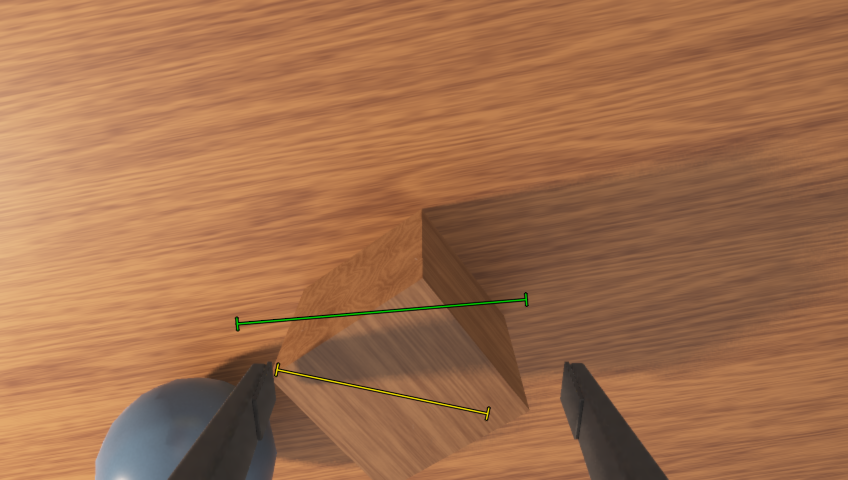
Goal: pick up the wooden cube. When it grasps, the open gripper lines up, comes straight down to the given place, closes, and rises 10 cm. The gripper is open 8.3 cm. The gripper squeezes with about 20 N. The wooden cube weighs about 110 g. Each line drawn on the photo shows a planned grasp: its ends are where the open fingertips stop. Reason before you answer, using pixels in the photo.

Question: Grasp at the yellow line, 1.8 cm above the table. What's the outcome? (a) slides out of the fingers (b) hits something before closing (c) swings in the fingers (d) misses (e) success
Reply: Open fingertips: (277, 369) and (487, 413)
Way in: clear.
The fingers overlap it by 3.9 cm from their tips.
They meet a corner or a slope.
That's too steep for friction to hold.
Answer: a
